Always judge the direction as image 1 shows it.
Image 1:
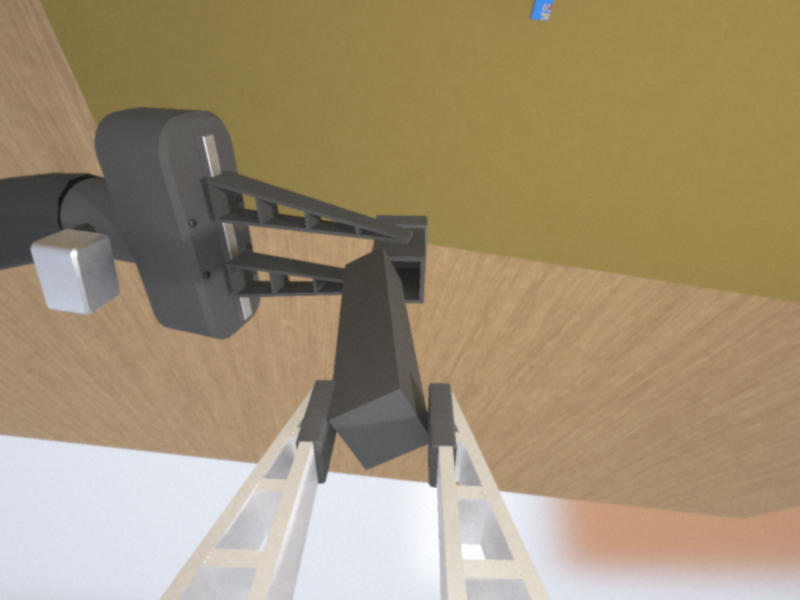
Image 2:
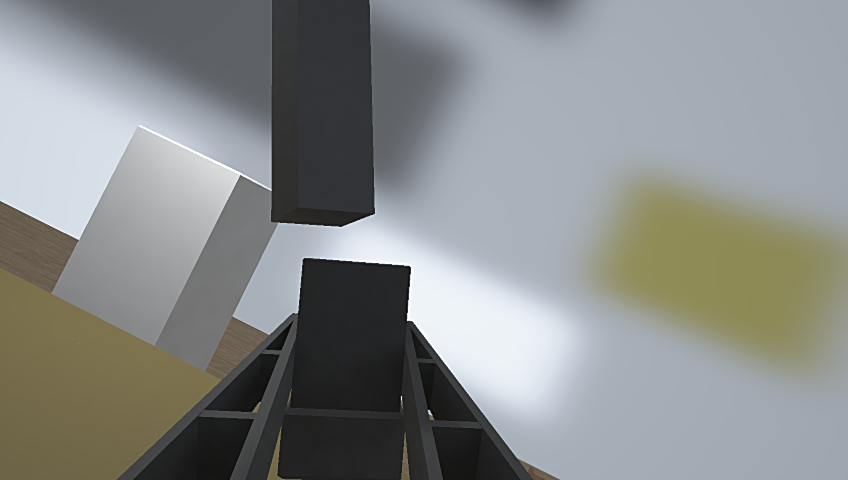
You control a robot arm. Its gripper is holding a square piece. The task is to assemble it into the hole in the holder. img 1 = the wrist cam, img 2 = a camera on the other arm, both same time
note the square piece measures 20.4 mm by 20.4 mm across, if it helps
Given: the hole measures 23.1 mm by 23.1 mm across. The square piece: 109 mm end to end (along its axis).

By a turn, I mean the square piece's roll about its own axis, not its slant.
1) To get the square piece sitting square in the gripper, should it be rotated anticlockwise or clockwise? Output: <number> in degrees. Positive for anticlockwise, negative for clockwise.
-26

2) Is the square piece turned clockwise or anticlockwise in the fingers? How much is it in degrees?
26° anticlockwise
